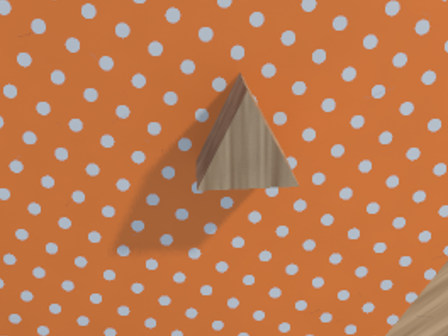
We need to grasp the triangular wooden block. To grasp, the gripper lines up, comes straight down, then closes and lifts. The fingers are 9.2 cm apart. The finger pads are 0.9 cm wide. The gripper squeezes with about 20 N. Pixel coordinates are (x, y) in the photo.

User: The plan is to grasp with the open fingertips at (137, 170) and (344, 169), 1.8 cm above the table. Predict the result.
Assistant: It's held firmly, and lifts cleanly.
